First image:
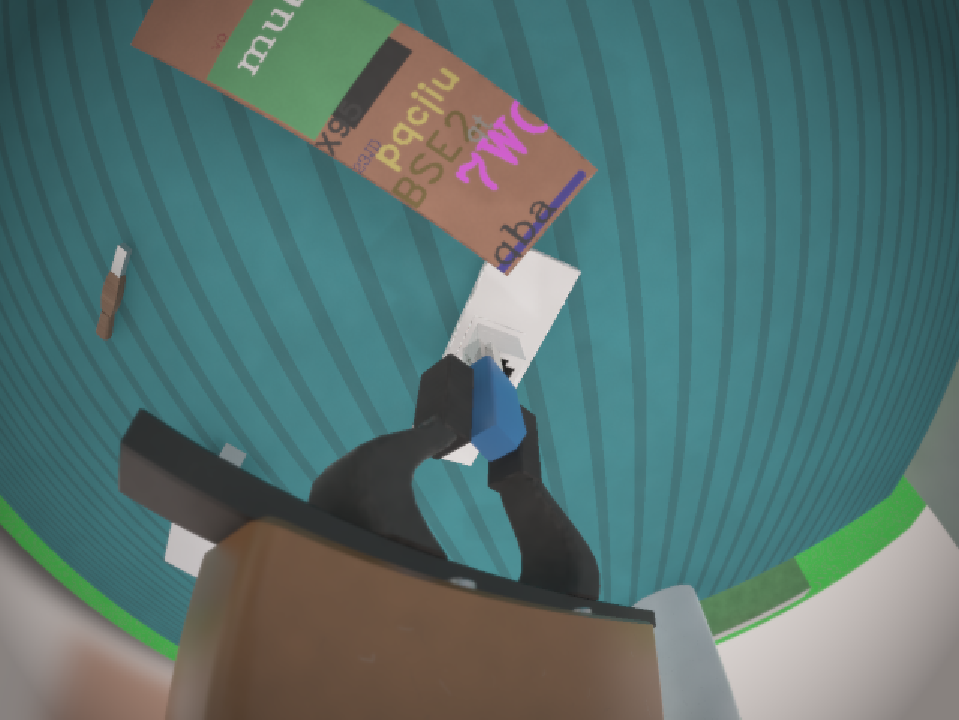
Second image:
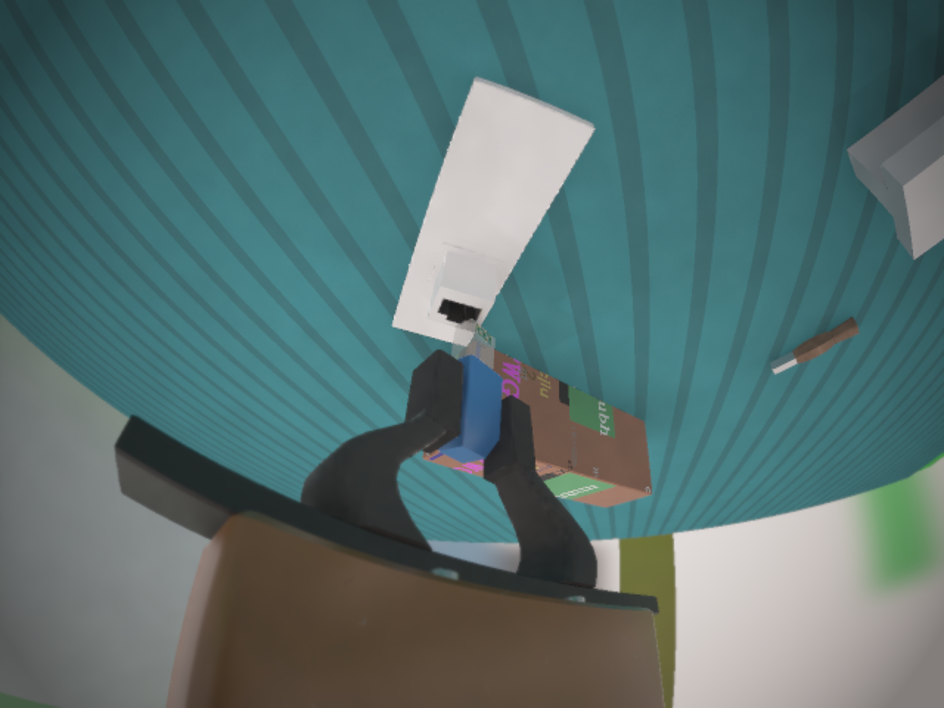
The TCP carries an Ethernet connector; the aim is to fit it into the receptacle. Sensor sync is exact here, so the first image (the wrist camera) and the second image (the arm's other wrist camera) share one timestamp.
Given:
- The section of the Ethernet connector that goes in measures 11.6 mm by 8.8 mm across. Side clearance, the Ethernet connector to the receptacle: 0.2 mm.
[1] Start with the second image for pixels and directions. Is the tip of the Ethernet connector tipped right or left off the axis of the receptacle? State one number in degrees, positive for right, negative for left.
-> 0
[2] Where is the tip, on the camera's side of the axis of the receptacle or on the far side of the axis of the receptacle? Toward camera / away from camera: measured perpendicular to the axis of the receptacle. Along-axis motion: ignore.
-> Far side
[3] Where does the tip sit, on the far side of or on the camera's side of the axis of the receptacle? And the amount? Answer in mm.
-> Far side, 7 mm
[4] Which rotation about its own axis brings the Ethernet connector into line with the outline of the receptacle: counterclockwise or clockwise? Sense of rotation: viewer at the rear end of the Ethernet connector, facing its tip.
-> Counterclockwise
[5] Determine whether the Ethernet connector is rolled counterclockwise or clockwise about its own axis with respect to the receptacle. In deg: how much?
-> Clockwise, 32°
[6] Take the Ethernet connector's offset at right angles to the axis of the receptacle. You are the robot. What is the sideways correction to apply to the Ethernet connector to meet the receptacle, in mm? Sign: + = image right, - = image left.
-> -6 mm
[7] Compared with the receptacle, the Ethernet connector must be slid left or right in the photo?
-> Left
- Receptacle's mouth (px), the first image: [493, 371]
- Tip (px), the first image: [480, 355]
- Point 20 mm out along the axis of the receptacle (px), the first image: [500, 409]
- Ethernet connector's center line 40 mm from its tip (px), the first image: [493, 441]
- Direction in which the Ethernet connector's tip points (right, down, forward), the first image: [-0.07, -0.52, 0.85]
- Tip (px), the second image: [475, 331]
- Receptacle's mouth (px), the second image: [459, 311]
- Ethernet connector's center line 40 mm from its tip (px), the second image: [462, 452]
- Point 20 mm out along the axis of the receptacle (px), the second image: [451, 366]
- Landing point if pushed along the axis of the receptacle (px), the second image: [476, 327]
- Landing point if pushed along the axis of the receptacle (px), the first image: [480, 352]
